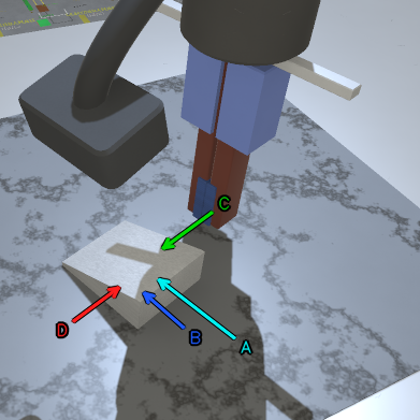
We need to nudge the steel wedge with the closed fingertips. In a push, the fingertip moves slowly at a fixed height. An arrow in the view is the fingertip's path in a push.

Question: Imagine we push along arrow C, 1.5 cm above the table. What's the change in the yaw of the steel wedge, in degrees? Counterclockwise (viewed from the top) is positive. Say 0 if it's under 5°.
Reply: 0
